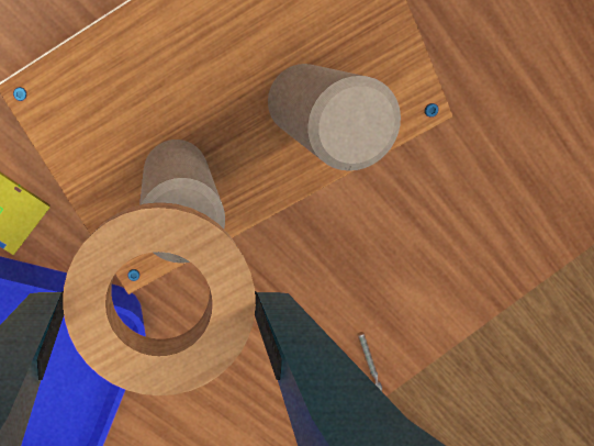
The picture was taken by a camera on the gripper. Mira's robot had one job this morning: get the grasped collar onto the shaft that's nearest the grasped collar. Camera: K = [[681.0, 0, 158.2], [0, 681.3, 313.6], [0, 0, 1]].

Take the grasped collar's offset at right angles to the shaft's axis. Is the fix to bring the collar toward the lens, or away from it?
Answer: Toward the lens, 11.6 mm.

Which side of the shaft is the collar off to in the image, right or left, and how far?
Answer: Left, 5.8 mm

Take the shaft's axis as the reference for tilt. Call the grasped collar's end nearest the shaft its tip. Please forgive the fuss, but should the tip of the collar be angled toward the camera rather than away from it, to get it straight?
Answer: Yes
